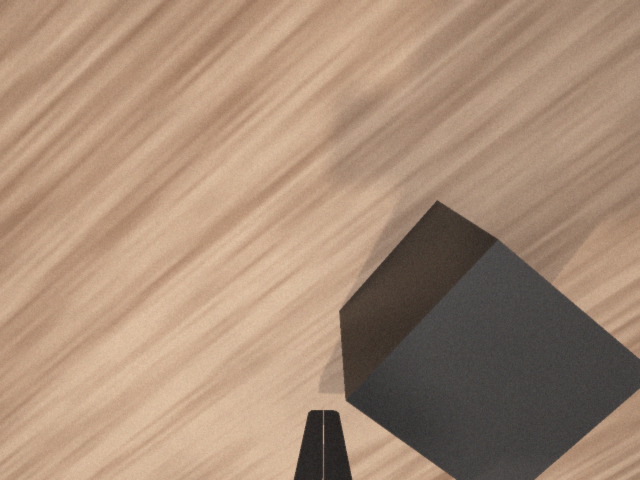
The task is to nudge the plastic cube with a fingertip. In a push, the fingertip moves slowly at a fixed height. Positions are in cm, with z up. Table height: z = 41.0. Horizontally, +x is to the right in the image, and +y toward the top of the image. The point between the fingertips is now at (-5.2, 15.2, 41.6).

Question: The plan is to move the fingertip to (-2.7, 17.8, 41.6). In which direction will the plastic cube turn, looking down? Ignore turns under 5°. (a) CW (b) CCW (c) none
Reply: c

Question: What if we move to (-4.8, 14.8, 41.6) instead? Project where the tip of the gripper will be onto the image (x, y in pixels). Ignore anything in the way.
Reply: (335, 426)
